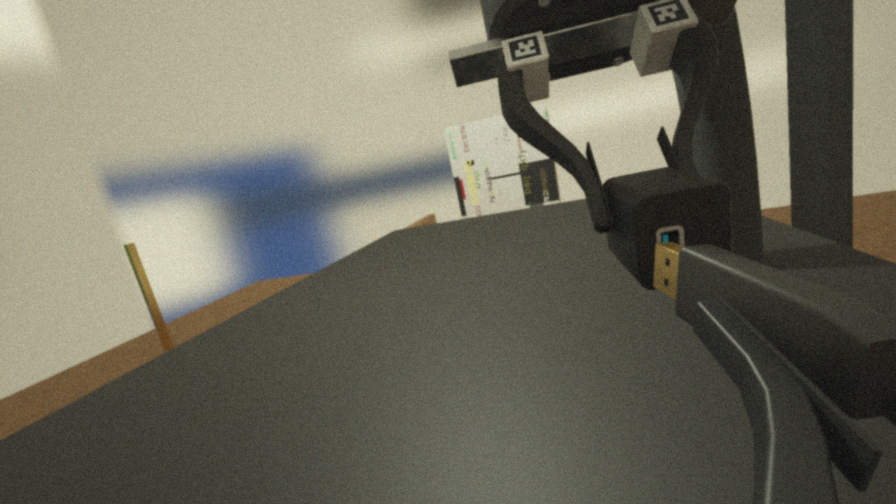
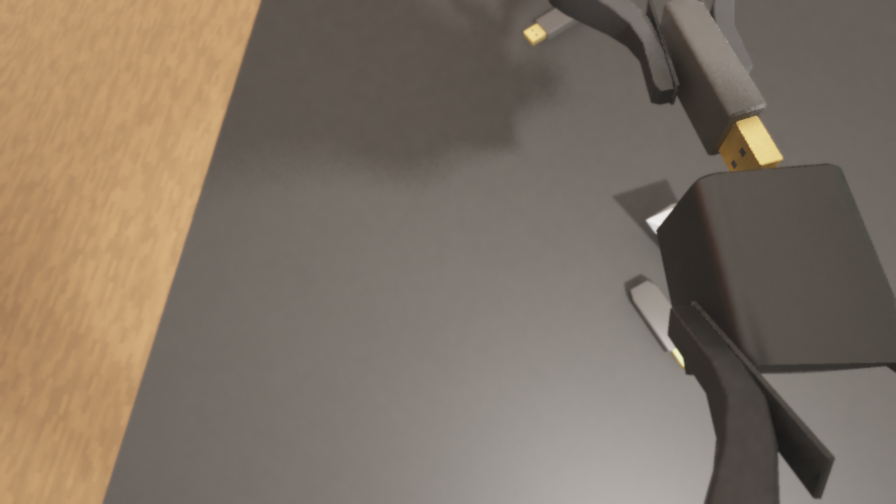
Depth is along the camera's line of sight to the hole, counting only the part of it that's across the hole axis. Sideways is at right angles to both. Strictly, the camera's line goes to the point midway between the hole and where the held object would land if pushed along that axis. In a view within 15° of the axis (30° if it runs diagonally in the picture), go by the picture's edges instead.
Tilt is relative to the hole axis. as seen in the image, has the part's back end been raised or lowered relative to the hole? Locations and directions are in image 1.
it's been raised.
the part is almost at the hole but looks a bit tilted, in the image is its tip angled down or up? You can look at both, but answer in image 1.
its tip is angled down.
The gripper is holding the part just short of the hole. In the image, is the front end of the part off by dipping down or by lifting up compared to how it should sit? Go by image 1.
down
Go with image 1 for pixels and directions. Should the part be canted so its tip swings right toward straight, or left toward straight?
Right
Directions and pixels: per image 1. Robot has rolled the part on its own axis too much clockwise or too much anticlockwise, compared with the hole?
clockwise
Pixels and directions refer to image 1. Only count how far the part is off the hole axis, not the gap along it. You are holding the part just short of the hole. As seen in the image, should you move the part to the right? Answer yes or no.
Yes
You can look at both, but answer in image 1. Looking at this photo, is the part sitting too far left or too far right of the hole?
It's sitting too far left.
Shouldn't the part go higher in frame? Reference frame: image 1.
Yes
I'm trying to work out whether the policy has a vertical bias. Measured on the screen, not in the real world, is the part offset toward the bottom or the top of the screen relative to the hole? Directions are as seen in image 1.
Bottom
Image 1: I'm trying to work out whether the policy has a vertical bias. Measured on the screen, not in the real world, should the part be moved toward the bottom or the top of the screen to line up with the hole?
Top
